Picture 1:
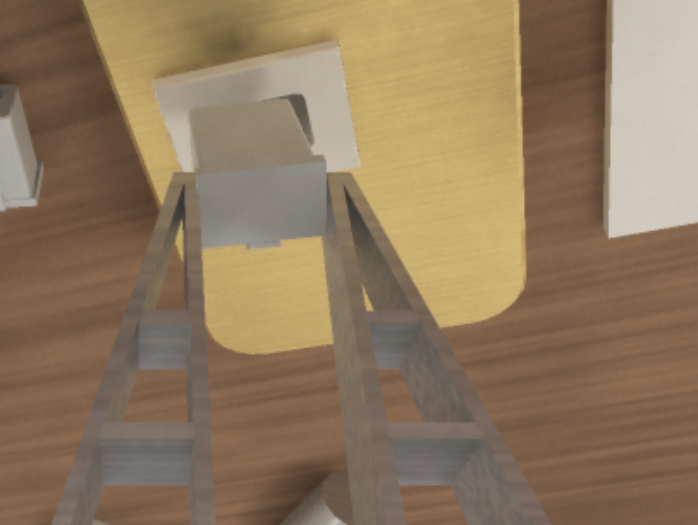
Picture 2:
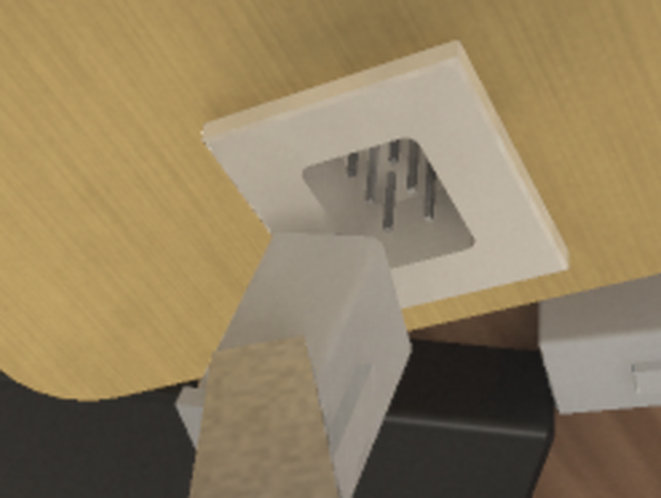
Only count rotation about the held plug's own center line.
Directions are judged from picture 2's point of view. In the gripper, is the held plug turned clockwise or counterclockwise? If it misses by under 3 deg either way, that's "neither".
counterclockwise
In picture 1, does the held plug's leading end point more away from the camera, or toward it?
away
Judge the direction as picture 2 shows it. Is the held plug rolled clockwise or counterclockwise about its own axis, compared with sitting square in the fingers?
counterclockwise
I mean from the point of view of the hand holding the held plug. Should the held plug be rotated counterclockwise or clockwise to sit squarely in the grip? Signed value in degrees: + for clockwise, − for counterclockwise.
5
